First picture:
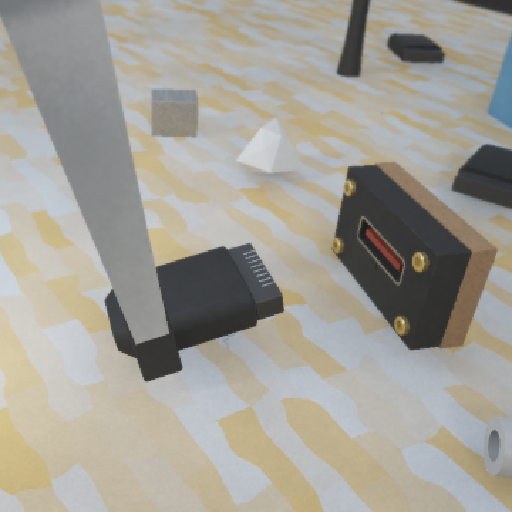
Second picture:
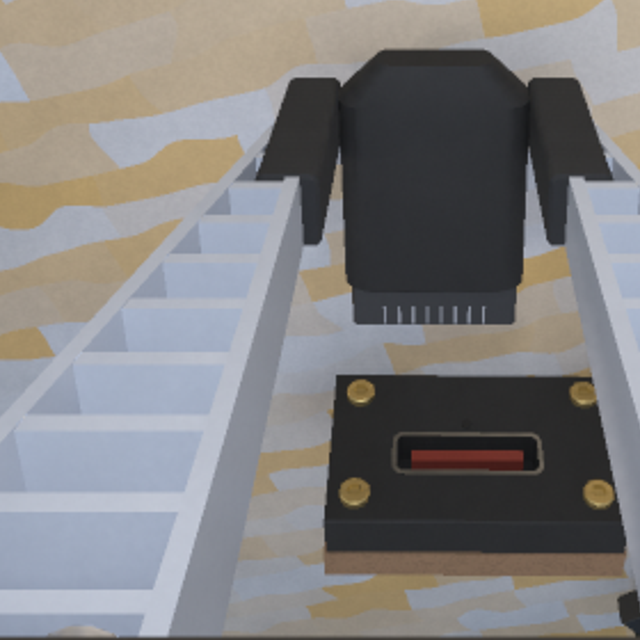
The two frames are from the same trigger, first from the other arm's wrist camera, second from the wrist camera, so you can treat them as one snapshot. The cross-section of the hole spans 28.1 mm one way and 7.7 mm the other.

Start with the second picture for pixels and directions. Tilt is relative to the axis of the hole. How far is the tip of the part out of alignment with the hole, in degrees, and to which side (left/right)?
2 degrees, right
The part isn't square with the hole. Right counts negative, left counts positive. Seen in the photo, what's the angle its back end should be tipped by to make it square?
-2°
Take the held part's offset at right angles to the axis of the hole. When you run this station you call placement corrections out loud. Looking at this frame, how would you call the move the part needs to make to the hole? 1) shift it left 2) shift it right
2
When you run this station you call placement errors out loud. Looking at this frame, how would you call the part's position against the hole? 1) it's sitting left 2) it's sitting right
1
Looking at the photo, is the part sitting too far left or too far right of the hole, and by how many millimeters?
Too far left, 7.5 mm
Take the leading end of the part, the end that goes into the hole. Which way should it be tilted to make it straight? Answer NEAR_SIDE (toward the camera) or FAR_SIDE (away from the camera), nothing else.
FAR_SIDE
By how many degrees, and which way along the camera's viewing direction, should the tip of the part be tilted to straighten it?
14° away from the camera
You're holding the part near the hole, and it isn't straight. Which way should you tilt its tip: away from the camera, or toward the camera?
away
